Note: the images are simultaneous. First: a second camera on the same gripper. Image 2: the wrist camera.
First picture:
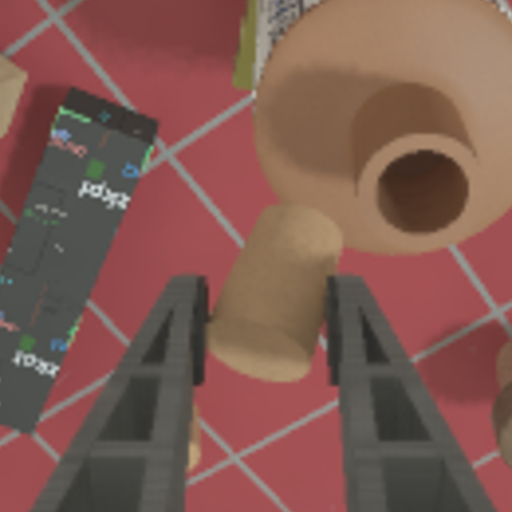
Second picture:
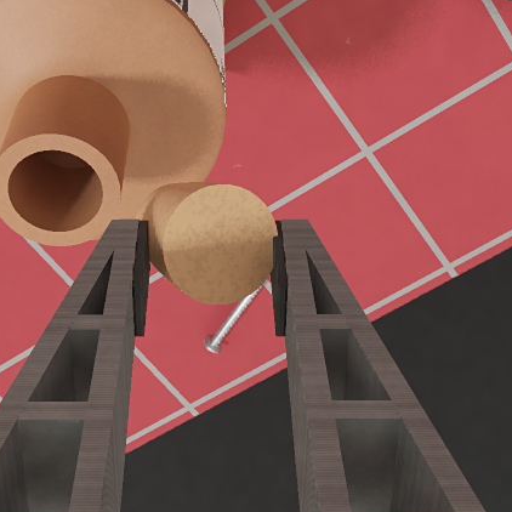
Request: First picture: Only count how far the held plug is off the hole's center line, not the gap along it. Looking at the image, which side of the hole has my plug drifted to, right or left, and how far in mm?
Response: Left, 22 mm

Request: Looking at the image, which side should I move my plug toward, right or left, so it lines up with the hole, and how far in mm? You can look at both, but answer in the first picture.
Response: Right, 22 mm

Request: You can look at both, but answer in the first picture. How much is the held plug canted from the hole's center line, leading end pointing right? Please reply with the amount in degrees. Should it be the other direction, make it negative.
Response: 22

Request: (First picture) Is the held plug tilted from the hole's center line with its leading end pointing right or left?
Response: right

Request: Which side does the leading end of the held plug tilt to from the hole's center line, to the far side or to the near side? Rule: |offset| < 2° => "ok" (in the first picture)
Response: near side

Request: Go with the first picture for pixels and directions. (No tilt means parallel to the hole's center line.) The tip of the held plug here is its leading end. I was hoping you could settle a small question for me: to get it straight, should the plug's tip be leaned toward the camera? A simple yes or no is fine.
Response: No
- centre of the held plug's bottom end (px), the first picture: [300, 231]
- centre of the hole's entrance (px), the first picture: [422, 193]
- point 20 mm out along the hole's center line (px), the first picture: [436, 247]
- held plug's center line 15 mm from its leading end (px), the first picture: [273, 303]
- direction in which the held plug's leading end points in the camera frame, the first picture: [0.30, -0.79, 0.53]
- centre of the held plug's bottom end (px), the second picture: [176, 226]
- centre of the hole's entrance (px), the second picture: [55, 191]
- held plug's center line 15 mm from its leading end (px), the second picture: [203, 237]
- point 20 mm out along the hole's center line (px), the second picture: [39, 253]
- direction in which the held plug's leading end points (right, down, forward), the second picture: [-0.32, -0.09, 0.94]
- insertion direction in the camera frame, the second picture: [-0.02, -0.52, 0.86]
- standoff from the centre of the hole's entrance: 13 mm
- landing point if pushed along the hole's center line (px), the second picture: [178, 187]
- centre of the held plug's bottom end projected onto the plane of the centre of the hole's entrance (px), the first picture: [299, 196]

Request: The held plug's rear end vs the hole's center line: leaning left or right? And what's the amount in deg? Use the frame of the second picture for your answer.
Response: 13° right

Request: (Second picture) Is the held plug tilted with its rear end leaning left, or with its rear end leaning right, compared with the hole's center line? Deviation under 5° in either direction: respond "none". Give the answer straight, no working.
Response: right

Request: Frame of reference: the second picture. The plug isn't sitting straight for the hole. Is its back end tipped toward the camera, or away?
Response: Toward

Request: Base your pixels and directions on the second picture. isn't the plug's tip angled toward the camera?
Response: no
